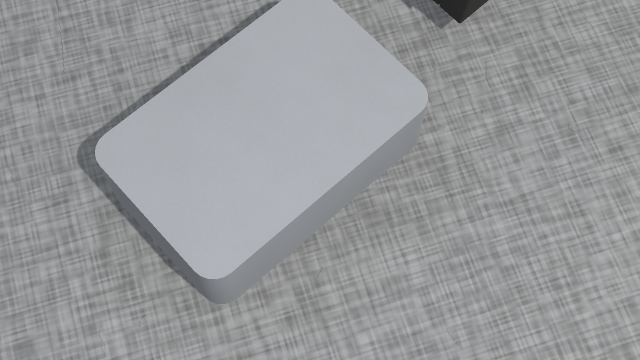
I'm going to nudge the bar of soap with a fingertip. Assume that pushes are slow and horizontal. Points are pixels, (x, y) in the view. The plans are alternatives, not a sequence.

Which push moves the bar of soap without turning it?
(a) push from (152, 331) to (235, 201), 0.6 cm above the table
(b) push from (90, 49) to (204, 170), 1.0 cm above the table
(a)
